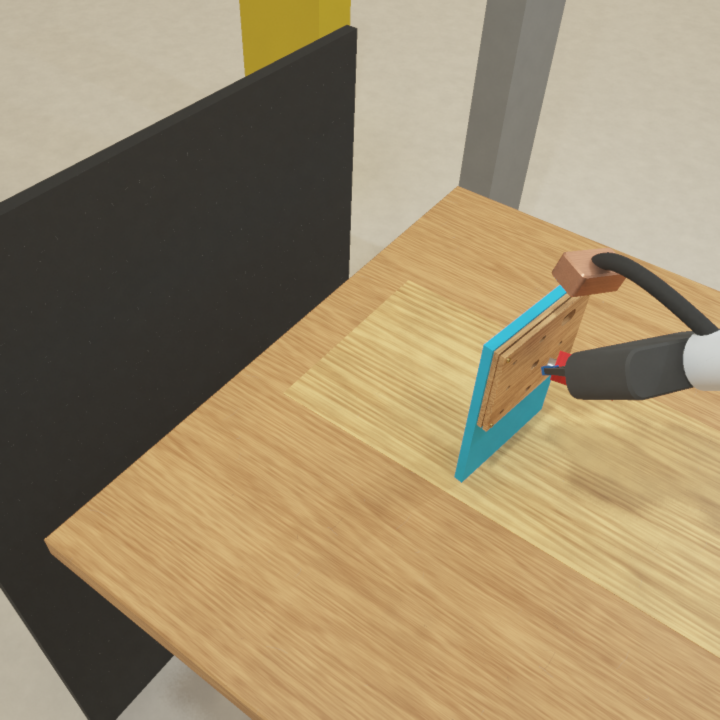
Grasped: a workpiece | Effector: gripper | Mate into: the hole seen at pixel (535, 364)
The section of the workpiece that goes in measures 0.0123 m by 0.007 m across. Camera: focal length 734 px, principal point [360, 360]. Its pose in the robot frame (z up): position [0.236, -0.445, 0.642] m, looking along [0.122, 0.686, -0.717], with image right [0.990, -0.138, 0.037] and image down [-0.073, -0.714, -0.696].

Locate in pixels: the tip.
[547, 362]
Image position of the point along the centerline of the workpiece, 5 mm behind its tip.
[553, 364]
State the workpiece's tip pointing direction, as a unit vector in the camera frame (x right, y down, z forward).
[-0.91, -0.32, 0.26]
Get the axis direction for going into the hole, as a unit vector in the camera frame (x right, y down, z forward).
[-0.71, -0.52, 0.47]
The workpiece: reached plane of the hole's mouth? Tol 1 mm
No
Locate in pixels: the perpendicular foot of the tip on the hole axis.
[546, 371]
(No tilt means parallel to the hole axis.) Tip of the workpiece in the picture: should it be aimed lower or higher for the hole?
higher
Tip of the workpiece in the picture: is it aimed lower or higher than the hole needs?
lower
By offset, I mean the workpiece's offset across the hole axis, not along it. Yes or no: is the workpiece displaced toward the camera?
Yes
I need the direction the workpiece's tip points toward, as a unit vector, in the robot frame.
[-0.85, 0.53, 0.00]
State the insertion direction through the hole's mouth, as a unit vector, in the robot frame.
[-0.61, 0.79, 0.00]
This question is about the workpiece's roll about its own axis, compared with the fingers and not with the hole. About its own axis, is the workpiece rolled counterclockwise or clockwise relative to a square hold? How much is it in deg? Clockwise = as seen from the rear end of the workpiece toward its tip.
Hard to tell from this view: probably between 8 degrees clockwise and 26 degrees counterclockwise. I'd look again from closer, or from another side.
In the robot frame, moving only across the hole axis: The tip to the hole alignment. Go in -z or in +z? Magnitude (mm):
-z, 14.7 mm
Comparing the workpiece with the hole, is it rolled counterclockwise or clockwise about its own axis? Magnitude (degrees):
Hard to tell from this view: probably between 11 degrees clockwise and 24 degrees counterclockwise. I'd look again from closer, or from another side.
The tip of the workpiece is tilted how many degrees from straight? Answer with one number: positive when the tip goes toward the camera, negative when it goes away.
+15°
